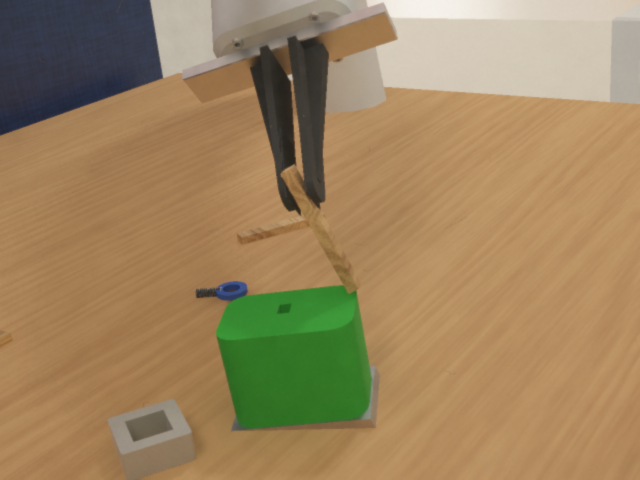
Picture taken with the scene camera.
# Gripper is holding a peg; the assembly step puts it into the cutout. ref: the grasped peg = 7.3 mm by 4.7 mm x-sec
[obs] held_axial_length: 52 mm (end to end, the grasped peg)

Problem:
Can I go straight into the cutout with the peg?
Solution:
No. Swing the peg's rear end 18° right and 11° towards the camera, pivoting on its leading end. Move the peg 27.9 mm left and 3.2 mm towards the camera. Then slide it straight in.
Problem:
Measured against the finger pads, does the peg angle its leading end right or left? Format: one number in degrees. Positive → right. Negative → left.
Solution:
+11
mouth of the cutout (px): [284, 308]
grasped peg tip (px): [354, 288]
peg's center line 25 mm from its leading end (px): [323, 232]
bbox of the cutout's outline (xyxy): [276, 303, 291, 314]
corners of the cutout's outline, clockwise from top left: [279, 304], [291, 303], [289, 312], [276, 314]
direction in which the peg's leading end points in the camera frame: [0.48, 0.86, 0.18]
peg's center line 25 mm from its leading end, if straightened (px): [344, 228]
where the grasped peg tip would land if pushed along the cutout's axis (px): [355, 291]
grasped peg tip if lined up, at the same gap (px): [283, 305]
